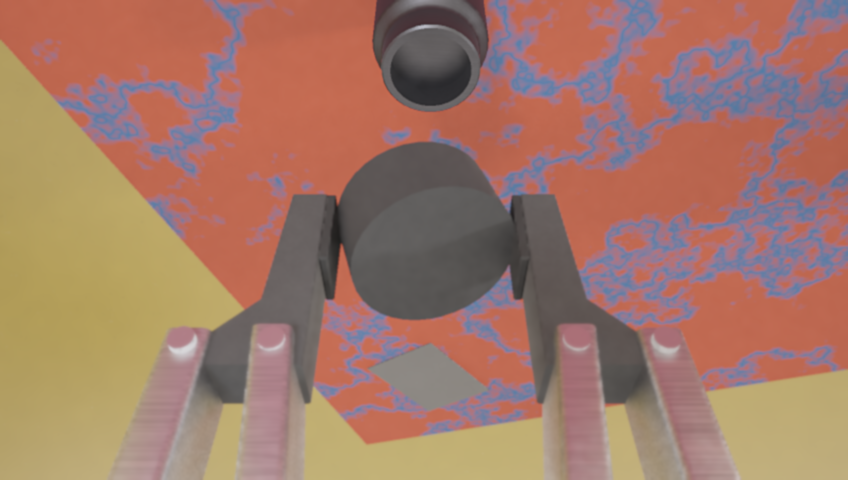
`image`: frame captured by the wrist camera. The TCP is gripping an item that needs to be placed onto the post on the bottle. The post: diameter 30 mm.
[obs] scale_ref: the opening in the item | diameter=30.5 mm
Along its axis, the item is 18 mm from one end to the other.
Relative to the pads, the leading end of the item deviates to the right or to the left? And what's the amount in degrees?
Left, 15 degrees
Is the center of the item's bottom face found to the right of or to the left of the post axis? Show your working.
Leading end at [413, 209], post at [430, 71]
Gap along the axis ≈ 64.7 mm
Pushed straight on, it lands at [416, 56]
Its miss has a component of 14.7 px to the left
Scale that way ≈ 3.35 px/mm
Offset = 14.7 / 3.35 = 4.4 mm
So: Left
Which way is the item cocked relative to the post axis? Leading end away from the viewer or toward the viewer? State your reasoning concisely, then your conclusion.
Leading end at [413, 209]
10 mm back along its center line: [425, 236]
If it were straight, that would be at [413, 241]
The difference has a component of 4.2 px toward the viewer
At about 3.19 px/mm, that's 4.2 / 3.19 = 1.3 mm
Its rear end leans asin(1.3 / 10) = 7° that way, so its leading end points away from the viewer
So: Away
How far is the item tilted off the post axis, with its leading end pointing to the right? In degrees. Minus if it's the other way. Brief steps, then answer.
Leading end at [413, 209]
10 mm back along its center line: [425, 236]
If it were straight, that would be at [413, 241]
The difference has a component of 12.4 px to the right
At about 4.66 px/mm, that's 12.4 / 4.66 = 2.7 mm
Its rear end leans asin(2.7 / 10) = 16° that way, so its leading end points to the left
So: -16
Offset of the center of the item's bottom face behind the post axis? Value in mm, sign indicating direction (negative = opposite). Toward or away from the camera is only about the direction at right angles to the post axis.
-5.1
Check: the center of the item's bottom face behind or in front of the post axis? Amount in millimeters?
In front, 5.1 mm
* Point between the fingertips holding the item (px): [423, 216]
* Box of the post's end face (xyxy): [383, 27, 478, 111]
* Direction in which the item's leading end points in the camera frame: [-0.27, -0.61, 0.75]
